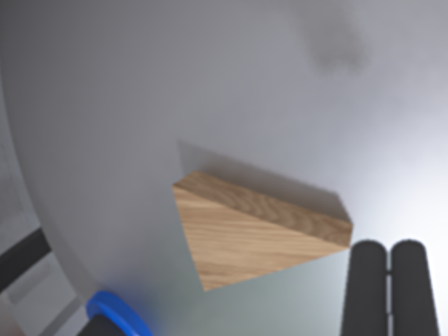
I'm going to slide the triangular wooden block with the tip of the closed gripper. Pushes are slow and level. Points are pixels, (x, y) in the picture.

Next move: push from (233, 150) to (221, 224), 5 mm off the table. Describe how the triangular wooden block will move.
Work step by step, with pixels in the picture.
In the picture, it goes mostly down.
The center of mass is at (242, 234). Projected to the push's height, it's at (247, 227).
The push's line passes left of the center of mass.
Pushing down, left of the center of mass, turns it counterclockwise.
Answer: It slides, and turns counterclockwise by about 40° (seen from above).
